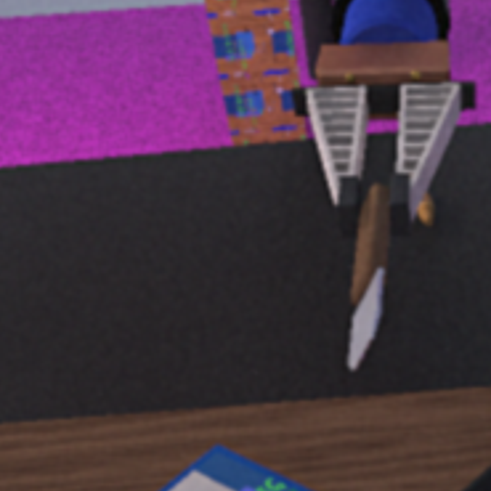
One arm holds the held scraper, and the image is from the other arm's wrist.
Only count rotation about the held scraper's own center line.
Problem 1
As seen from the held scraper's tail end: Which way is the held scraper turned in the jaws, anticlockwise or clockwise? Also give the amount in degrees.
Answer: Anticlockwise, 27.4°
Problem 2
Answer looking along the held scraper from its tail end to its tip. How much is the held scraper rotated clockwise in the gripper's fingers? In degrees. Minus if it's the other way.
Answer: -27.4
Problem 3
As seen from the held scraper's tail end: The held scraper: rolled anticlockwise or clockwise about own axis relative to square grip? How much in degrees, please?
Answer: Anticlockwise, 27.4°
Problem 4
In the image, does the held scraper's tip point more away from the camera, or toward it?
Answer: Toward
